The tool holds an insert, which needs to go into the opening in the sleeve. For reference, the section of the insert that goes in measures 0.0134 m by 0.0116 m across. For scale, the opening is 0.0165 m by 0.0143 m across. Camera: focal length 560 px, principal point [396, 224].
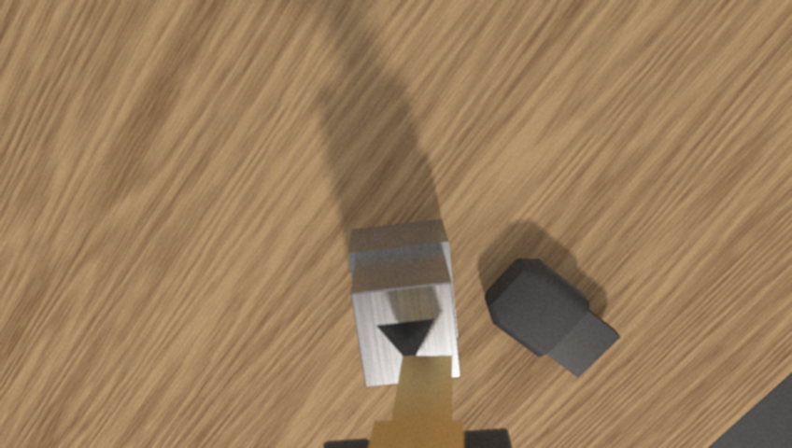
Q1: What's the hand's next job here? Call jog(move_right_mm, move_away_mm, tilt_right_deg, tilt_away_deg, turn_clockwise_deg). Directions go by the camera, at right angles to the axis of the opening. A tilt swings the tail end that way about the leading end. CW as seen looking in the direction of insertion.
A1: jog(-4.8, -5.7, 6, 4, -3)
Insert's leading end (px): [428, 368]
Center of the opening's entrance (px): [407, 336]
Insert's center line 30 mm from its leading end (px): [422, 439]
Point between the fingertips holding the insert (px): [416, 445]
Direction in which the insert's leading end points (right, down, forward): [0.10, -0.27, 0.96]
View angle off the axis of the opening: 31°
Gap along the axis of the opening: 7.8 mm
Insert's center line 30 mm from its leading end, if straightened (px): [437, 446]
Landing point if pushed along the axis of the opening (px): [426, 352]
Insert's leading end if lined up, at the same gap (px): [408, 352]
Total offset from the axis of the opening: 7.4 mm
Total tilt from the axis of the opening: 7°
